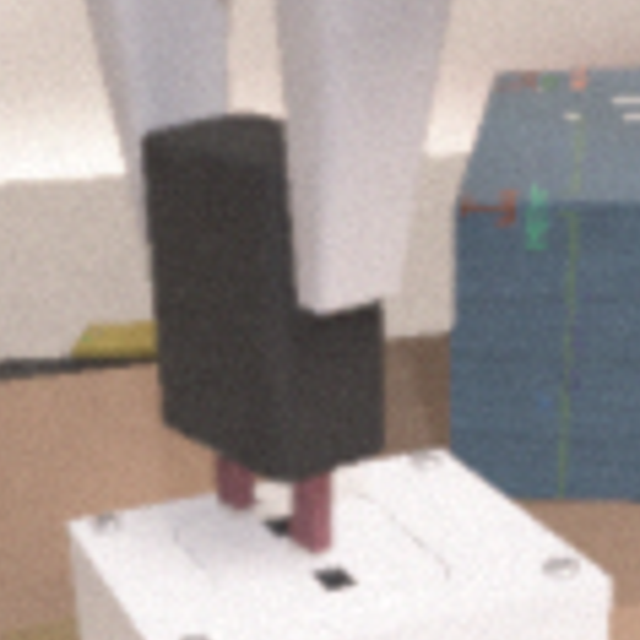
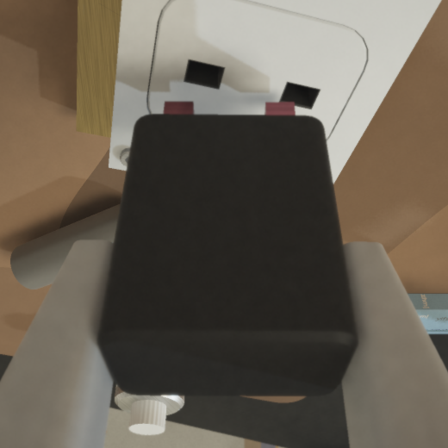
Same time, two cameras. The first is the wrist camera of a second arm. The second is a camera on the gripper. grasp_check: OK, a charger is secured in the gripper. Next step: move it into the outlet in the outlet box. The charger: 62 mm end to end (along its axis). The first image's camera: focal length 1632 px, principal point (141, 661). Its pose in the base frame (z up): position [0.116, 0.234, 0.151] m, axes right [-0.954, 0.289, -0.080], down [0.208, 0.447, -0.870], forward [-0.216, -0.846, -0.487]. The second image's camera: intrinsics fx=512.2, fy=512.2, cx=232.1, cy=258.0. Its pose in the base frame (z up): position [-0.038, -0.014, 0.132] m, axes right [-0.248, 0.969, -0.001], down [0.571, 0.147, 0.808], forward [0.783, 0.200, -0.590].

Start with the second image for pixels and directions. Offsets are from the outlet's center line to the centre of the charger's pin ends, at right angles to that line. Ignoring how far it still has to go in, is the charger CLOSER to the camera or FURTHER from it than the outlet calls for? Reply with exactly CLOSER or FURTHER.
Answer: FURTHER
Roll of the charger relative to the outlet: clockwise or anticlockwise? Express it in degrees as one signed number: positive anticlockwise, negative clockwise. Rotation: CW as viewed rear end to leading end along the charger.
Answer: 14
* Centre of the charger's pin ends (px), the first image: (273, 525)
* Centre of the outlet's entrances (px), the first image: (307, 551)
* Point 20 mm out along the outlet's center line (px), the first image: (303, 437)
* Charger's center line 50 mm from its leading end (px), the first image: (259, 221)
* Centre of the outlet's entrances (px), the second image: (252, 85)
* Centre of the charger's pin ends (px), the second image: (229, 107)
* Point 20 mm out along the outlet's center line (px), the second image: (255, 146)
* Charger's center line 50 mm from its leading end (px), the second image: (228, 300)
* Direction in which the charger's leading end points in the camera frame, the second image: [0.00, -0.81, 0.59]
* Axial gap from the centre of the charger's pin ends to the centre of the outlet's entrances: 3.8 mm
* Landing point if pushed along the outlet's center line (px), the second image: (229, 97)
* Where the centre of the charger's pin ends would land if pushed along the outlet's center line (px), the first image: (274, 546)
